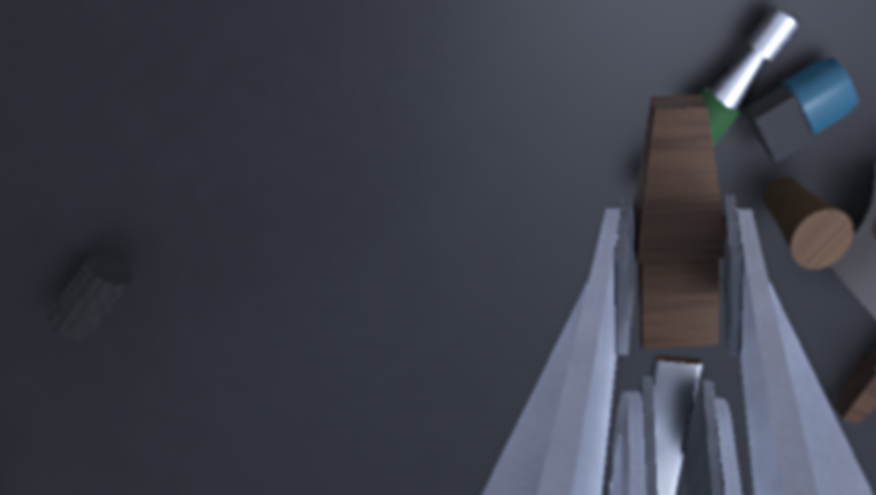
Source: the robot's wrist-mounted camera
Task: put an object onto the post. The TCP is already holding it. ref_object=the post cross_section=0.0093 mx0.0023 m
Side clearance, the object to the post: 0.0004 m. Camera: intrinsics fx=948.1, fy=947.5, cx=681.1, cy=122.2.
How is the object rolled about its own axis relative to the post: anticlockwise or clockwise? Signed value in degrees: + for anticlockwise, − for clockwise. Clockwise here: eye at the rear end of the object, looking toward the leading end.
1
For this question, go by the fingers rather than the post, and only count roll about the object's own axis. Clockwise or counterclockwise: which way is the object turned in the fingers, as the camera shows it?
counterclockwise
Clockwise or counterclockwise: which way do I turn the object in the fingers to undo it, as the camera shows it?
clockwise
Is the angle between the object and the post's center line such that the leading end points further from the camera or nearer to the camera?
Further
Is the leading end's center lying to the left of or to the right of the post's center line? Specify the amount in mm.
1.0 mm left
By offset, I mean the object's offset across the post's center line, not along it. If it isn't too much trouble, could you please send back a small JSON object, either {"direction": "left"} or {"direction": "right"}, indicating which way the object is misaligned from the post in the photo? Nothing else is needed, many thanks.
{"direction": "left"}
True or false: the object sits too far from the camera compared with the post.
True
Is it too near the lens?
No
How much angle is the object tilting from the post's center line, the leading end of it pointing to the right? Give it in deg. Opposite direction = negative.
10
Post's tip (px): (678, 359)
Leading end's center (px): (677, 337)
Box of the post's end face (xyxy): [654, 353, 702, 365]
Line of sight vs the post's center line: 59°
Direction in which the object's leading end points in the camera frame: [0.00, 0.95, 0.31]
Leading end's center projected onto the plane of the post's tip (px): (676, 343)
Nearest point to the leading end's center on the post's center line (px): (679, 353)
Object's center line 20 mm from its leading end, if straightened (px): (696, 243)
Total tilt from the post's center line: 10°
